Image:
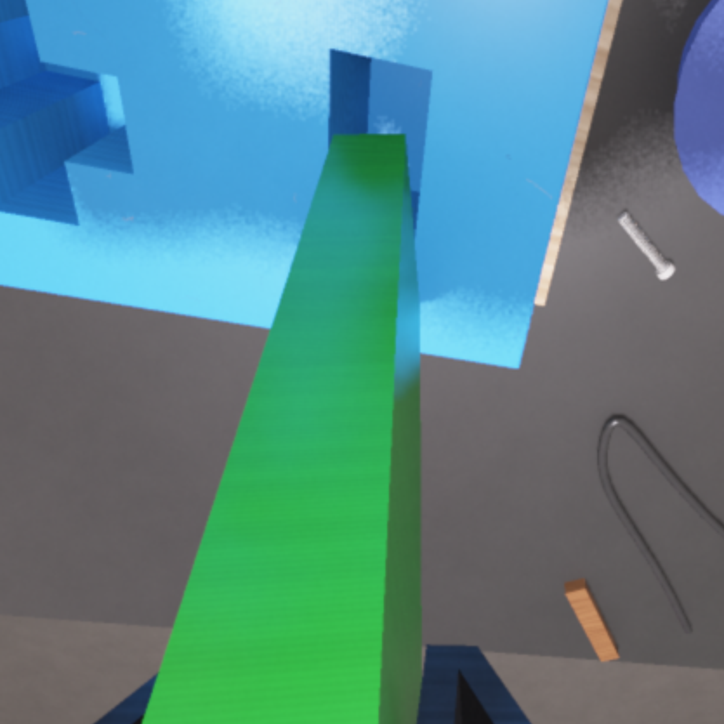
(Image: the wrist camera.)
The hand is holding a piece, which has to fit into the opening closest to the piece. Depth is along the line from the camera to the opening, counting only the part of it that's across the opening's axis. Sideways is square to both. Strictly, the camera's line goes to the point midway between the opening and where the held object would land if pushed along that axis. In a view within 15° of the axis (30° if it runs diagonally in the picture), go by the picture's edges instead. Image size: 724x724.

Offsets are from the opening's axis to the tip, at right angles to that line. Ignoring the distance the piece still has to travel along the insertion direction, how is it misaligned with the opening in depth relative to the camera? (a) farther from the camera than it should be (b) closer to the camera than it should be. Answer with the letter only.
a
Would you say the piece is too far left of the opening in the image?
No
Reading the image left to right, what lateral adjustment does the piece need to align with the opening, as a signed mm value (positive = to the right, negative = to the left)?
-5.2 mm
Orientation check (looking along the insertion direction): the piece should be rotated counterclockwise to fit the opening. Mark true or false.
False
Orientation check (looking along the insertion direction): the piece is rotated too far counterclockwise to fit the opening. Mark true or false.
True
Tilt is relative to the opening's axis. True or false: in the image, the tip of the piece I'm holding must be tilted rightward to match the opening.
True
